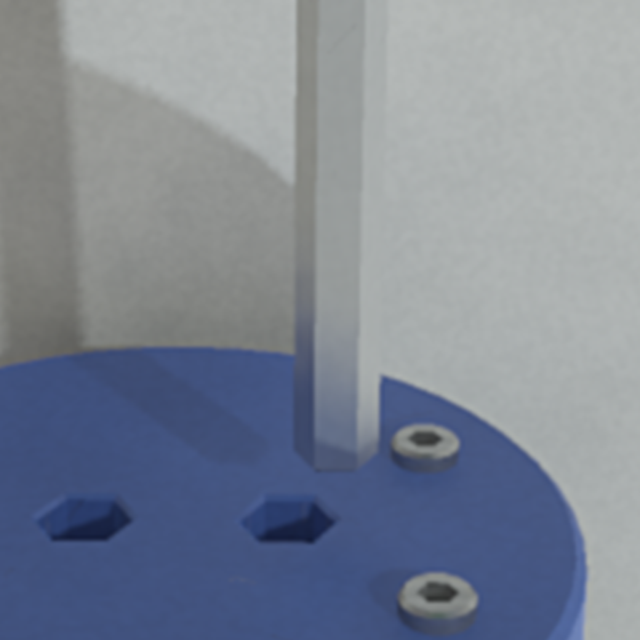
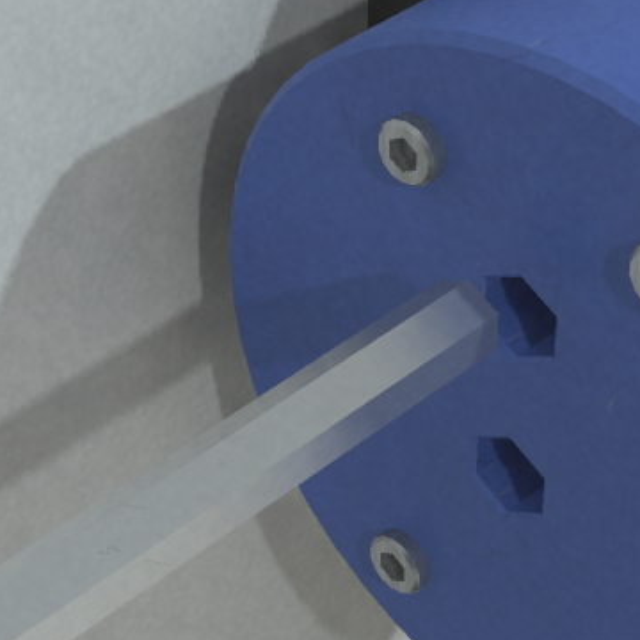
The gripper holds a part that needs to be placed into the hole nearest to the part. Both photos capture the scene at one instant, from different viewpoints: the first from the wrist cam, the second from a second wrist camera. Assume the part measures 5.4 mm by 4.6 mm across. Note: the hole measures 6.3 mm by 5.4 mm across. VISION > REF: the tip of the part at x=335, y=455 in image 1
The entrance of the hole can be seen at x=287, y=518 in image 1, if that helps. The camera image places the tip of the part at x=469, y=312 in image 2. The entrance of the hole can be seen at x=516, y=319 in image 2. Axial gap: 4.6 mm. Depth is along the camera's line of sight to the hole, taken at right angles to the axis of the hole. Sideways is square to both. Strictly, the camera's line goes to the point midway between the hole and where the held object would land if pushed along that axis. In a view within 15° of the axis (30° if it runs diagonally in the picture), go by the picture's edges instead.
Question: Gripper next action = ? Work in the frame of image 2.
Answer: Shift the part 1.8 mm toward the bottom of the picture and 2.4 mm away from the viewer. Then push it straight in.
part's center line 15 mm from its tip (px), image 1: x=338, y=239
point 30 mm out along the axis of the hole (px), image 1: x=288, y=73
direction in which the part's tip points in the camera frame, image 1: [-0.02, 0.94, 0.34]
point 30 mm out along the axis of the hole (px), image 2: x=161, y=548
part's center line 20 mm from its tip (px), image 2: x=237, y=468
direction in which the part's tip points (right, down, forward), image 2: [0.79, -0.40, 0.47]
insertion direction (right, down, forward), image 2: [0.80, -0.39, 0.45]
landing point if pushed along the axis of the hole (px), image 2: x=520, y=280
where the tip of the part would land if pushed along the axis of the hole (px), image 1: x=334, y=519

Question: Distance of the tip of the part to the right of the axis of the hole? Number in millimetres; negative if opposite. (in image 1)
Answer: +3.0

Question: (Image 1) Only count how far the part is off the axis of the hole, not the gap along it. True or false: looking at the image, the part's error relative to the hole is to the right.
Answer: True
